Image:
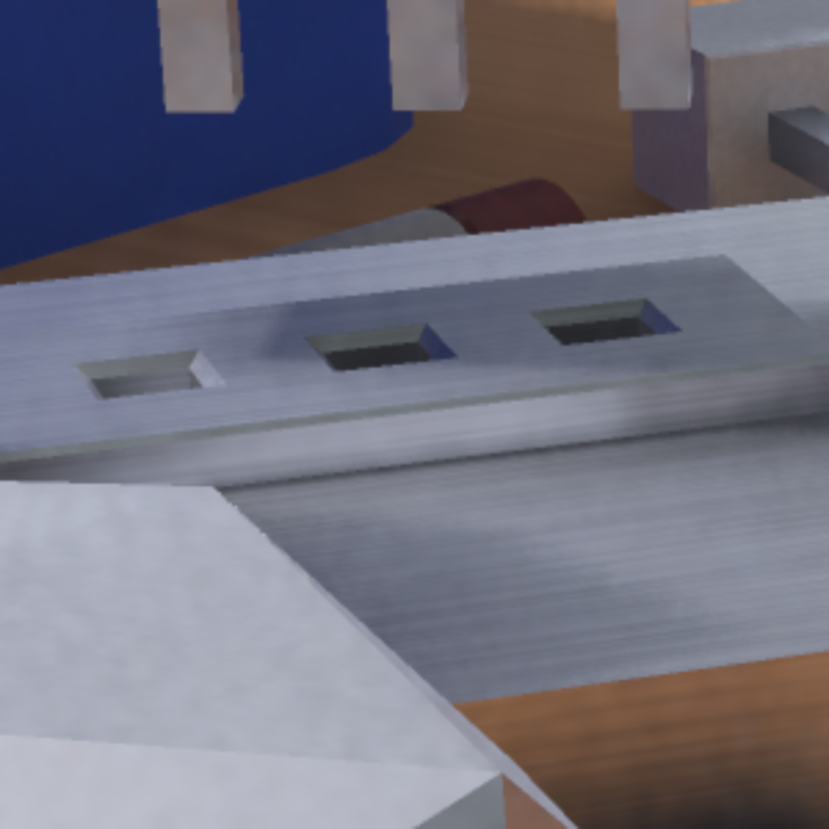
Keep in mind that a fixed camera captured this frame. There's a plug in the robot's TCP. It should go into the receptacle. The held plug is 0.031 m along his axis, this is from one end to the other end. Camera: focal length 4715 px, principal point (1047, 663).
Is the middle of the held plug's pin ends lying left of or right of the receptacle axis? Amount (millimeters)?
3.3 mm right

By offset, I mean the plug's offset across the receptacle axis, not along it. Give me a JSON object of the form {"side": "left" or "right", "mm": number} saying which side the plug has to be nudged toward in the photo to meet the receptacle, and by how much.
{"side": "left", "mm": 3.3}
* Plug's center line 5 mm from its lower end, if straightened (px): (426, 9)
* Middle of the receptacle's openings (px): (380, 347)
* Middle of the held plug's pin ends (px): (430, 102)
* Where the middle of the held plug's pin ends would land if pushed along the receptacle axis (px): (440, 279)
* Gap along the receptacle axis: 9.8 mm
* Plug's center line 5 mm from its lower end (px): (426, 9)

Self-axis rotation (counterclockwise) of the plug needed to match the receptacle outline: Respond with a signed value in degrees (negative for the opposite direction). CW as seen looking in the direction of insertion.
21

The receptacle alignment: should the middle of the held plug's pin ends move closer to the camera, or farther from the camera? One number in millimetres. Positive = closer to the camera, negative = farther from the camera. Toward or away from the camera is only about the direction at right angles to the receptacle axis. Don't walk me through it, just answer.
12.1
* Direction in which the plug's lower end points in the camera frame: [0.00, 0.93, 0.36]
